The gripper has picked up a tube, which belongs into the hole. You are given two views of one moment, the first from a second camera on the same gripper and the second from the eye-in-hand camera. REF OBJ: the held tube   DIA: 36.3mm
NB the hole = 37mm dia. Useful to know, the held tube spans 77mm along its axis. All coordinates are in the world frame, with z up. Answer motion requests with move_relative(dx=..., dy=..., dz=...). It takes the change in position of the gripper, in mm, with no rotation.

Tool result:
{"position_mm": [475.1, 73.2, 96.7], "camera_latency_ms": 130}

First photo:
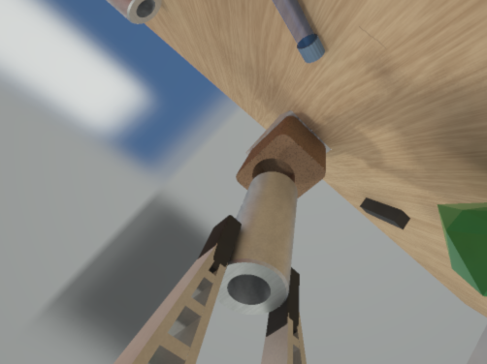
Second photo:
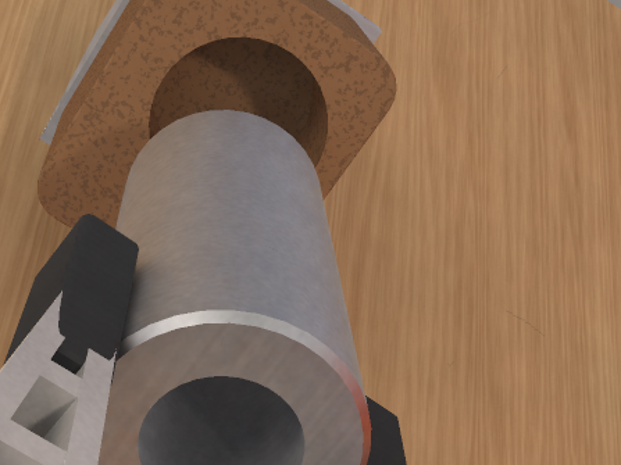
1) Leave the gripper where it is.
move_relative(dx=0.0, dy=0.0, dz=0.0)
